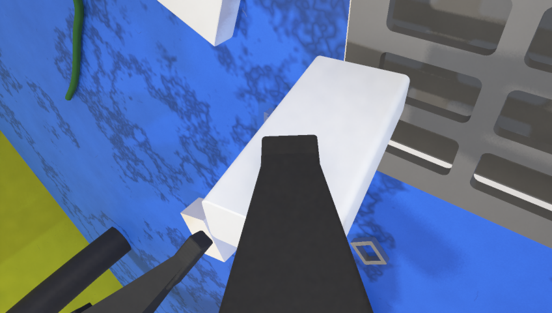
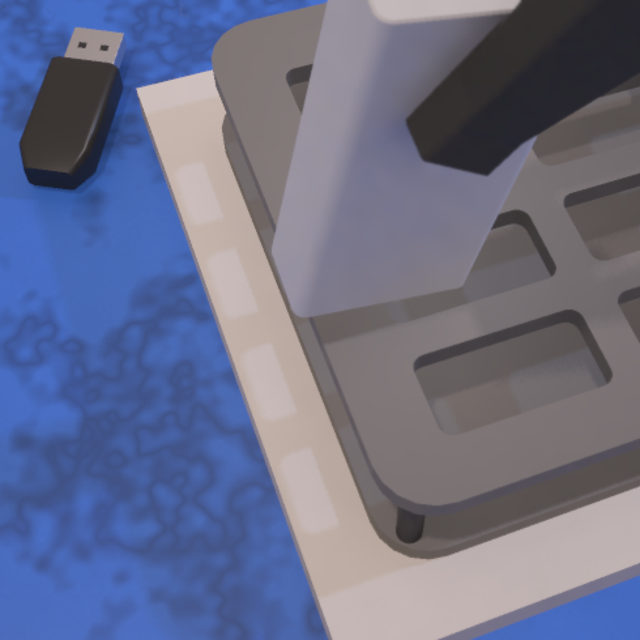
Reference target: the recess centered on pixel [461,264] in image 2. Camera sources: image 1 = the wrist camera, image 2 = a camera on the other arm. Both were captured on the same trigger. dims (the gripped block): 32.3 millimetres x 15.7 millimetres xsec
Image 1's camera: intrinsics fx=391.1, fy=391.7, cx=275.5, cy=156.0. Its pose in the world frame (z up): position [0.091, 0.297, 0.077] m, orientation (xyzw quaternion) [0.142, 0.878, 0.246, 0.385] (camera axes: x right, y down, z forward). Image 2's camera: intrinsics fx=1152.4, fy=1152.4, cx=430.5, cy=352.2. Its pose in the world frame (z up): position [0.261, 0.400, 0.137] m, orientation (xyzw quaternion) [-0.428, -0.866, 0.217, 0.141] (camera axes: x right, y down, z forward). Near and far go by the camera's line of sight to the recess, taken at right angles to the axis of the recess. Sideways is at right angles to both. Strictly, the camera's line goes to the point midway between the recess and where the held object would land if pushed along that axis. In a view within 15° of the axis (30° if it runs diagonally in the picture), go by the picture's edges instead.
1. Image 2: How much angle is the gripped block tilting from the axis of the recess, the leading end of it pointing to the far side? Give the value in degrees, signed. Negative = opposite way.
-1
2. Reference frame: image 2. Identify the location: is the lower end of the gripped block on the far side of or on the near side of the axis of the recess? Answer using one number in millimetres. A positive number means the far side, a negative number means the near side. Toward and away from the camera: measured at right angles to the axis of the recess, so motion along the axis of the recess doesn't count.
-8.7
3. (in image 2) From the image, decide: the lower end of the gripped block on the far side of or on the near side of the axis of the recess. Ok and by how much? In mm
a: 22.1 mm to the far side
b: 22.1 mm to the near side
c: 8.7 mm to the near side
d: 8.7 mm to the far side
c
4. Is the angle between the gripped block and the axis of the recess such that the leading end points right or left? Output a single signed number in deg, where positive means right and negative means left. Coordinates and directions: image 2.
-11
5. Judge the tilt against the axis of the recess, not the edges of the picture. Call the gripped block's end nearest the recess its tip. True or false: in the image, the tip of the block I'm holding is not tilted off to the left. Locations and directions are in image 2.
False
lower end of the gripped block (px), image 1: (358, 84)
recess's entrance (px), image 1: (423, 87)
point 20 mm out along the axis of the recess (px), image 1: (398, 116)
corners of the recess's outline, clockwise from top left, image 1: (381, 50), (484, 80), (467, 125), (374, 92)
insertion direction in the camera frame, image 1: [0.61, -0.54, 0.58]
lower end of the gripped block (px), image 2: (369, 266)
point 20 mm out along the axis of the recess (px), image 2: (471, 198)
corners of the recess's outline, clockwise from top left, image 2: (362, 253), (524, 206), (560, 274), (394, 326)
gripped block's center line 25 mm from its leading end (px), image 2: (400, 178)
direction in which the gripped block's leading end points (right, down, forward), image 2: [-0.24, 0.48, 0.84]
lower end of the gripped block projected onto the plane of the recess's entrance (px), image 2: (368, 295)
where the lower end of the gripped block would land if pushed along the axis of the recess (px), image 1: (372, 72)
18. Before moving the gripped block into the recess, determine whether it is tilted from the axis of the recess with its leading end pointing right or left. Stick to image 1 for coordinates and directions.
left
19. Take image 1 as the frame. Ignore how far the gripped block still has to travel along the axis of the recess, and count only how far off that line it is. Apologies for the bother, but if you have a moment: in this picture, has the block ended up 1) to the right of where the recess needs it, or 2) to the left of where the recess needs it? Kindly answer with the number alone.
2
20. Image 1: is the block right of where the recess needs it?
no
